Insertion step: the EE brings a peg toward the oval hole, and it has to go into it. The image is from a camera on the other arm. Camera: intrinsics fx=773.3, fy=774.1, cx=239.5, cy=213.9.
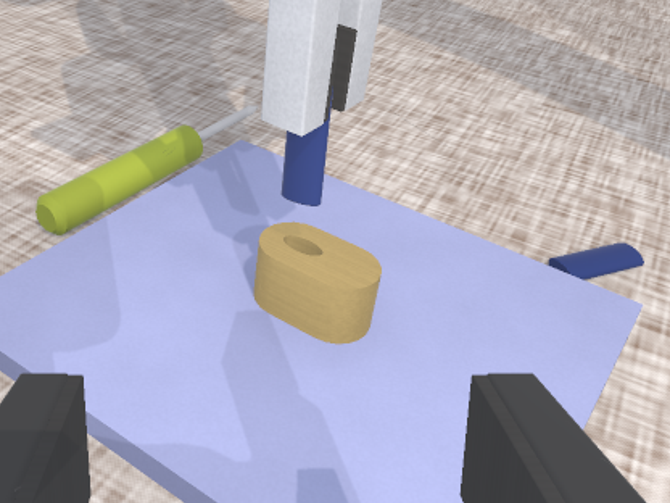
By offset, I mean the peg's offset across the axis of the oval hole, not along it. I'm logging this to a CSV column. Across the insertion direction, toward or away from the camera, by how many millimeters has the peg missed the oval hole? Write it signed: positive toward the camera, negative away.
2.1
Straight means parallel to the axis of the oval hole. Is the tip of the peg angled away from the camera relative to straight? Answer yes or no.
no
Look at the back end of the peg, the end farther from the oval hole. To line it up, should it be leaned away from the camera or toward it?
Toward it
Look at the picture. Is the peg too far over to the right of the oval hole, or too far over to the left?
left
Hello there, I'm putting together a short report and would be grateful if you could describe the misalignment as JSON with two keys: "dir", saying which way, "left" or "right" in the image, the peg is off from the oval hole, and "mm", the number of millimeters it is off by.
{"dir": "left", "mm": 1.8}
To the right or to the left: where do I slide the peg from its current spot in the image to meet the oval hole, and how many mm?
To the right, 1.8 mm
